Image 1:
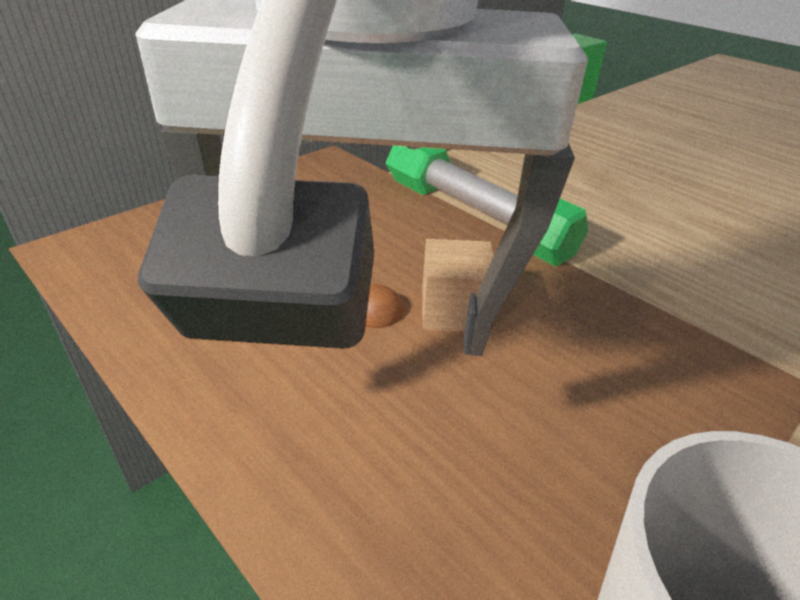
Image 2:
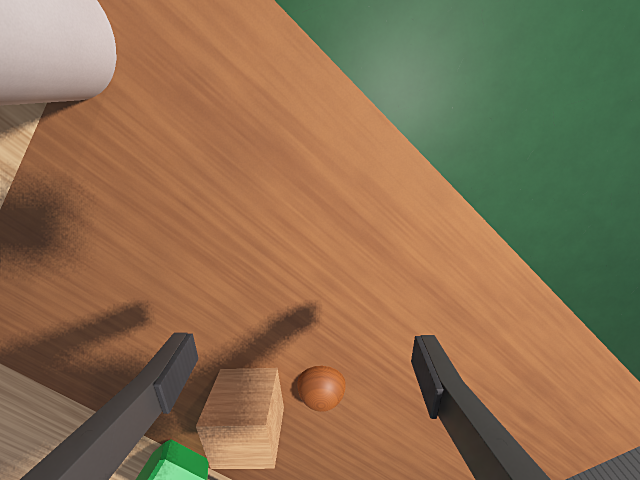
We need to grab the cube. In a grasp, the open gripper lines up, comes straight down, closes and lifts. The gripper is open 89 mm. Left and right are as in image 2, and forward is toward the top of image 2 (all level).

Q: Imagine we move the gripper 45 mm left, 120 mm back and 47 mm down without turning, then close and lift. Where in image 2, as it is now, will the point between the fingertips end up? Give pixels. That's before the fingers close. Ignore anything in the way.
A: [251, 424]

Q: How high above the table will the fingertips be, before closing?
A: 14 mm

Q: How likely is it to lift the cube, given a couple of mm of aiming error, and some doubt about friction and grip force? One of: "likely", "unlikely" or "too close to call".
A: likely

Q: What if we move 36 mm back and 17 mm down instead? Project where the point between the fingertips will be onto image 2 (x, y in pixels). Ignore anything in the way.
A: [307, 376]

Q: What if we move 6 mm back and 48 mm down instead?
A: [310, 293]

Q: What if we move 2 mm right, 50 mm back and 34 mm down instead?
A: [312, 369]

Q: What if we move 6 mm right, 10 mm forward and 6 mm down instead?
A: [317, 317]

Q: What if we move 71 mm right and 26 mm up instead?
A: [518, 410]

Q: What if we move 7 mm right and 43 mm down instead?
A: [322, 289]
